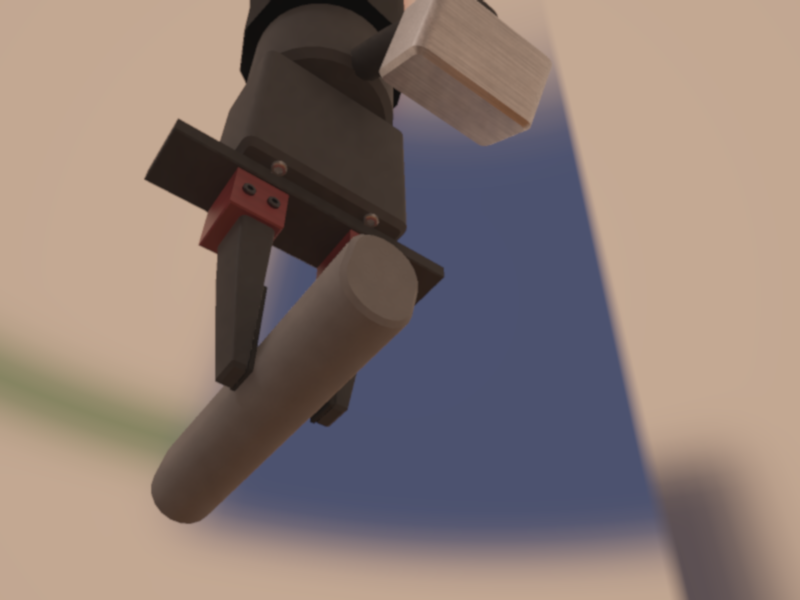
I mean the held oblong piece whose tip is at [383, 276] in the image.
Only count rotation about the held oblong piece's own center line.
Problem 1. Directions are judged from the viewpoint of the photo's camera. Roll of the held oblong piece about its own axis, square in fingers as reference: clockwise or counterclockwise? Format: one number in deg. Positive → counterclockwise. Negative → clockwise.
-12.1
